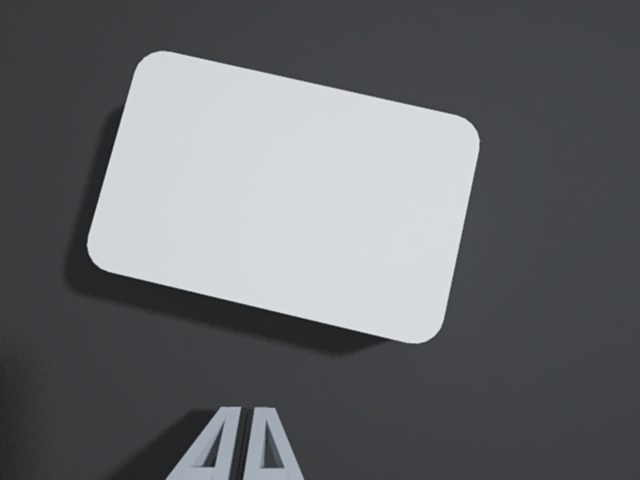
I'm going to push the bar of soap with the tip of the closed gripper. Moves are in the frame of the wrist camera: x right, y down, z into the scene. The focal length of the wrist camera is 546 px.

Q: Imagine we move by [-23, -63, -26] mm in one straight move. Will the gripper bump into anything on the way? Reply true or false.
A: false

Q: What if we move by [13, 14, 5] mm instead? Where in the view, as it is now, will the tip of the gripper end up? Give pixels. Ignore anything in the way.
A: [305, 466]

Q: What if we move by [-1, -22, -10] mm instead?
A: [236, 328]
